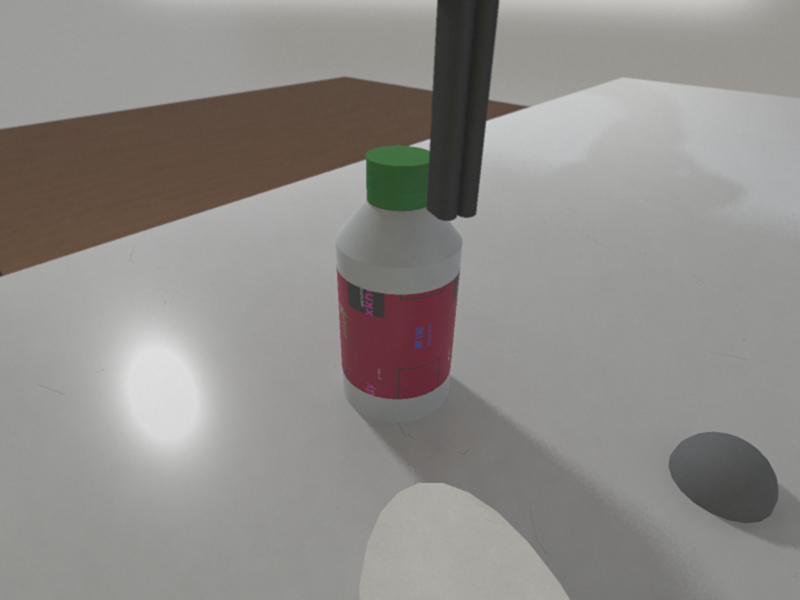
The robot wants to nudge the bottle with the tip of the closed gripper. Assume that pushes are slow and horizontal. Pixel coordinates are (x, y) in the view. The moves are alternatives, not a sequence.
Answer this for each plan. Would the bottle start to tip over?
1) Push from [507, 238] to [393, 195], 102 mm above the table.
Yes.
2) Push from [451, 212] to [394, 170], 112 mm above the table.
Yes.
